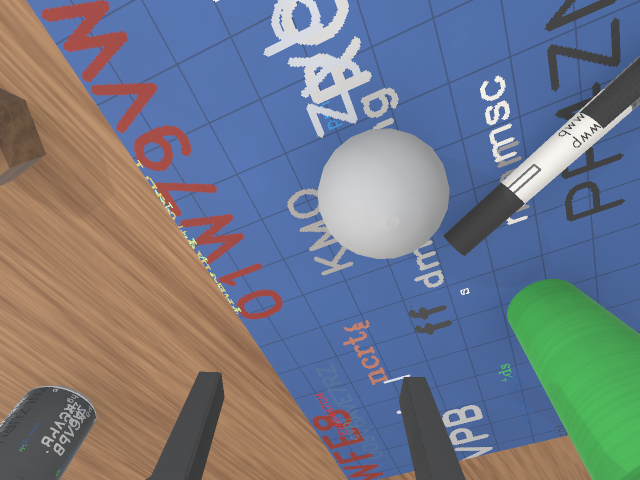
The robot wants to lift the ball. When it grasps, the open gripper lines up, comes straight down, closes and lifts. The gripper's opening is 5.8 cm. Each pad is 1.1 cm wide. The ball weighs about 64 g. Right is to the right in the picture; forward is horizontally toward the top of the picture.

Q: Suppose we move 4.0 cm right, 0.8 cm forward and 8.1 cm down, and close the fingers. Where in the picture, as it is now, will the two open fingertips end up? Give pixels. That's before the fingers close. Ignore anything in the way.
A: [337, 244] and [450, 247]

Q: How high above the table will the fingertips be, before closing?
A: 2.4 cm

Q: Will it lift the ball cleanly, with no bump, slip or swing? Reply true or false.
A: false

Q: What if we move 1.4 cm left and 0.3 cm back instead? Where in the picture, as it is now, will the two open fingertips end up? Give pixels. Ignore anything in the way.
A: [180, 391] and [356, 395]

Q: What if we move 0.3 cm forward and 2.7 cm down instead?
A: [239, 321] and [388, 325]

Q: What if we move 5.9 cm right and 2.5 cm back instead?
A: [396, 434] and [557, 438]

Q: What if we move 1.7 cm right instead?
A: [275, 384] and [453, 389]
